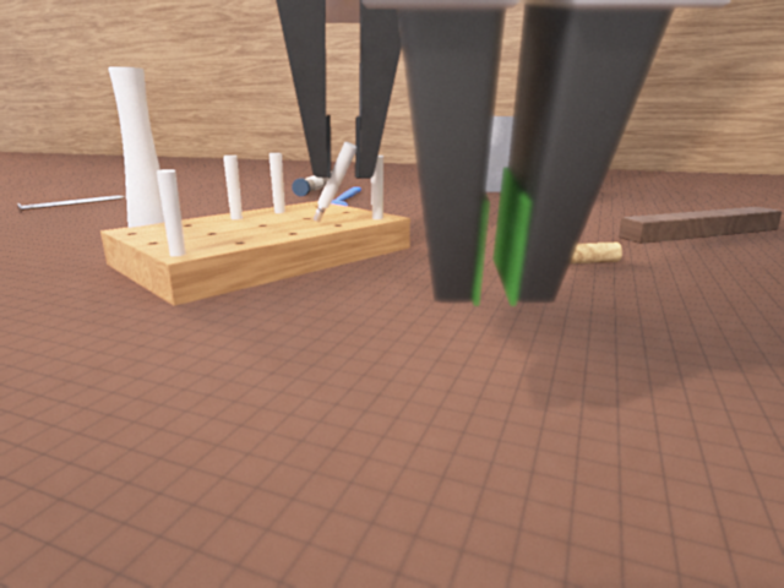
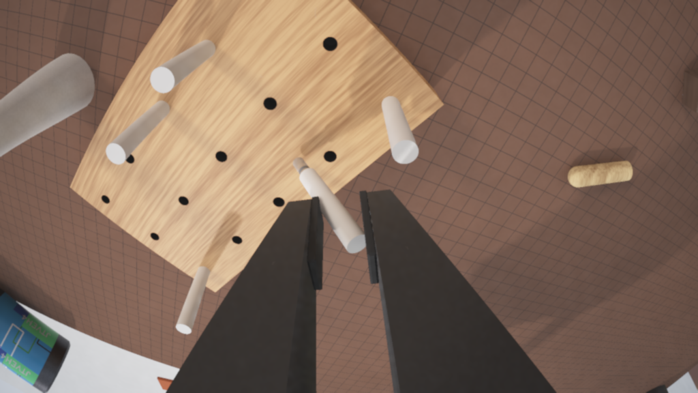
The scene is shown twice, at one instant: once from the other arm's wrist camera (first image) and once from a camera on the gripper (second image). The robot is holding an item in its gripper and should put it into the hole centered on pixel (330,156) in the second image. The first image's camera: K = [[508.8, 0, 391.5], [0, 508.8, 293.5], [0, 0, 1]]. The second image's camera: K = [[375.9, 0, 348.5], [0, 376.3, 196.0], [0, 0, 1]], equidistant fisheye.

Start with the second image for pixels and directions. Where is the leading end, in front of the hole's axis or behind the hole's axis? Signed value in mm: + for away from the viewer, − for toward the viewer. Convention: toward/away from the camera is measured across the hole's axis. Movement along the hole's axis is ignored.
2
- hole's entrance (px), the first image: [338, 225]
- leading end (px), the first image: [316, 220]
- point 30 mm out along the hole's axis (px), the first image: [335, 163]
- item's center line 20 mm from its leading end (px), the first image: [333, 184]
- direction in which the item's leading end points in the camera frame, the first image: [-0.46, 0.80, 0.39]
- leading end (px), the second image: [297, 161]
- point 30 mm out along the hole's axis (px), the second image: [326, 210]
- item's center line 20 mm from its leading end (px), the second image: [323, 197]
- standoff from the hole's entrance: 3 mm
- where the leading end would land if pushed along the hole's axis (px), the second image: [298, 157]
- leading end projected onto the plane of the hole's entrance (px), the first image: [316, 225]
